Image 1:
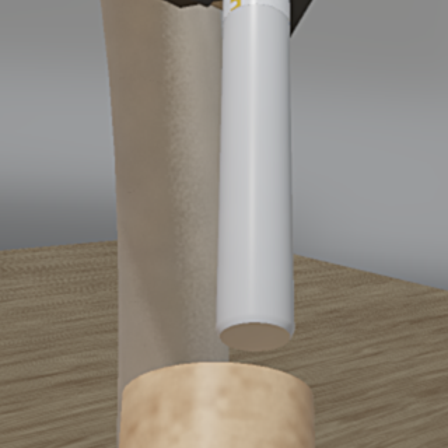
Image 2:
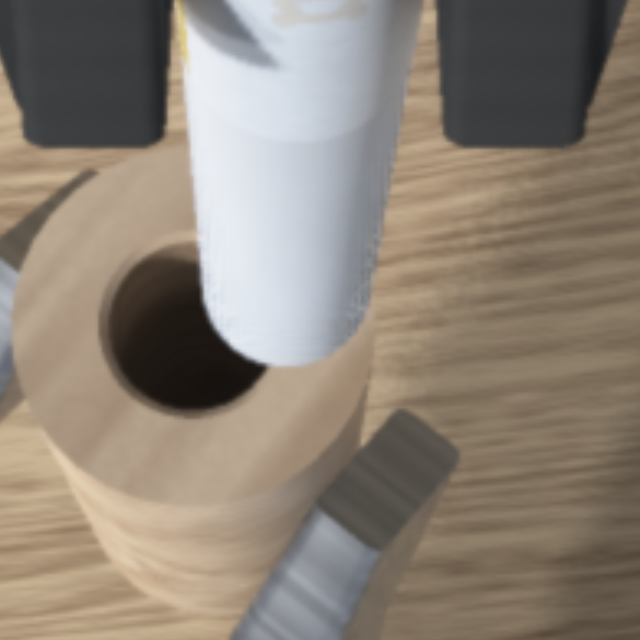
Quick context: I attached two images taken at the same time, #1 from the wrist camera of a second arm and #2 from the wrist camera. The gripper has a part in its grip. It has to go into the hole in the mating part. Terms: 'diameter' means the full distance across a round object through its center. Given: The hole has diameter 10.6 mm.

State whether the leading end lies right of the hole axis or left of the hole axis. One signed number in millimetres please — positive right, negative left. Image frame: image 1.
4.4

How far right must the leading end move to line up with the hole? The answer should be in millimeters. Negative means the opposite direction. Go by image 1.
-4.4

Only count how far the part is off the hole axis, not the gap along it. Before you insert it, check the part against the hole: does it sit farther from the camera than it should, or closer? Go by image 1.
Farther

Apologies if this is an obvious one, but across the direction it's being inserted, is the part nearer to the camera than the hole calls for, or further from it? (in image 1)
further

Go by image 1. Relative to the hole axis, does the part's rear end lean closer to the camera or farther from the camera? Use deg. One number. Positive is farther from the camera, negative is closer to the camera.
1

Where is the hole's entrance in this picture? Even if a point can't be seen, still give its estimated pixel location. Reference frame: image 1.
(218, 398)

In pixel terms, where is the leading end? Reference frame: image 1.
(255, 337)

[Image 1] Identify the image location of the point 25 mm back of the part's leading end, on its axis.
(255, 167)

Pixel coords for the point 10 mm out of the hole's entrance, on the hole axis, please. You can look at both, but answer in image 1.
(219, 319)

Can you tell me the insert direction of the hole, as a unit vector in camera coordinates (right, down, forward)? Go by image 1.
[0.00, 0.84, -0.54]

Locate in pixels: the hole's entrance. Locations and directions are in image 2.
(193, 323)

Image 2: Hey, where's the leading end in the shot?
(287, 286)

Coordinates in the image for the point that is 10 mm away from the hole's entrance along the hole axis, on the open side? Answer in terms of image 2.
(188, 289)

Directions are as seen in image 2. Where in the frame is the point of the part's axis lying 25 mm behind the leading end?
(291, 177)

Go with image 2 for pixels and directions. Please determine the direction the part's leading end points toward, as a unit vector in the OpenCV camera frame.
[-0.03, 0.28, 0.96]

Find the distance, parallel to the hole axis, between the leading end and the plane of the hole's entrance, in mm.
9.4 mm

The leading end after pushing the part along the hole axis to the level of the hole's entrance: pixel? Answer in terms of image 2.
(287, 318)

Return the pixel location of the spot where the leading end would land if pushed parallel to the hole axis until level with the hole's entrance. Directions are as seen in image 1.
(255, 409)

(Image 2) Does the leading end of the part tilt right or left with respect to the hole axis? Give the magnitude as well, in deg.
1 degree left
